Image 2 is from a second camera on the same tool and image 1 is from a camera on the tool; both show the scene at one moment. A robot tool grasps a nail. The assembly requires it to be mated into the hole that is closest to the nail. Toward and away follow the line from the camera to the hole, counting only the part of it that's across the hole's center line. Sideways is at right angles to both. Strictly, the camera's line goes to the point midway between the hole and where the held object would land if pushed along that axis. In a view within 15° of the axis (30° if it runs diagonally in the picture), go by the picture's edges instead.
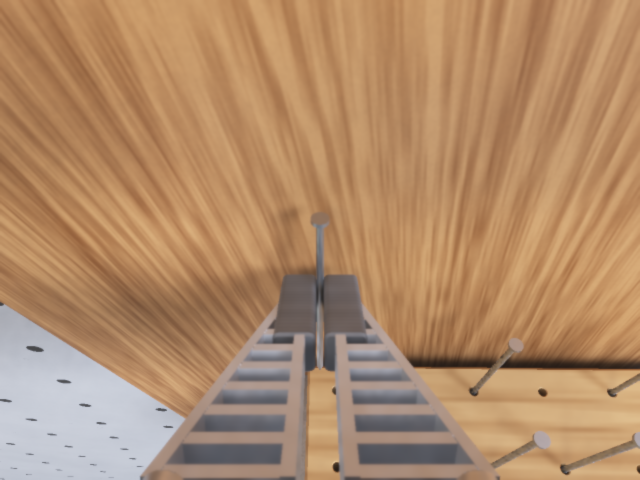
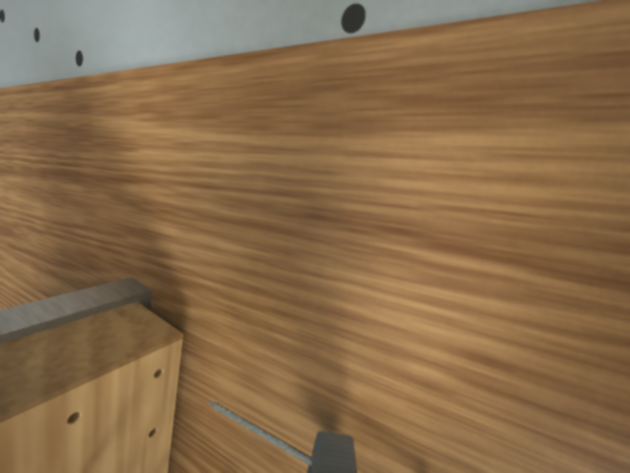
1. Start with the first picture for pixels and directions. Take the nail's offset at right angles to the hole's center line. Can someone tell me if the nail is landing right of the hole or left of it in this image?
It's landing left of it.

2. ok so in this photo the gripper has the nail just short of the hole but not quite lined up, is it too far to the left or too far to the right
too far to the left

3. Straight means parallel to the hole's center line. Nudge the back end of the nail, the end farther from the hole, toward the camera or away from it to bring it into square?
Toward the camera

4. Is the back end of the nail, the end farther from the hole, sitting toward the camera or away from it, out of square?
Away from it

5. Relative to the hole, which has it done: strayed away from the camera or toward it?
toward

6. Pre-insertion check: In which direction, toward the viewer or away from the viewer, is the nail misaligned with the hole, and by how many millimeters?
Toward the viewer, 1.4 mm
